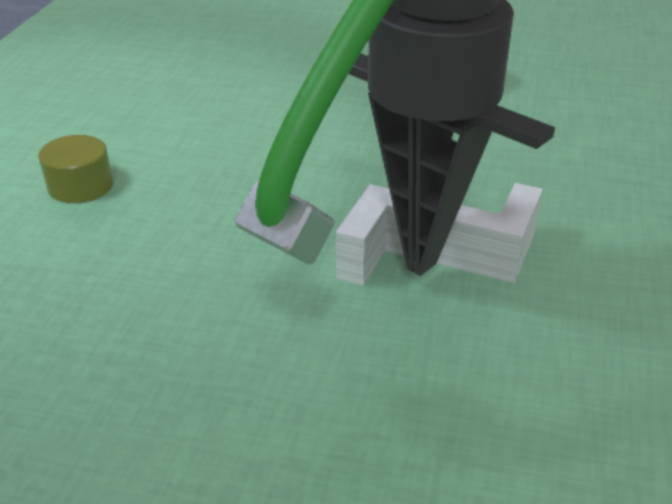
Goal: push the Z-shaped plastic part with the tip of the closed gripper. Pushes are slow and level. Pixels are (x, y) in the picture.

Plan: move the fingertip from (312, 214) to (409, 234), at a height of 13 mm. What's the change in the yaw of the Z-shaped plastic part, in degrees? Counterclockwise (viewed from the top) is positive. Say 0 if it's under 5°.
0
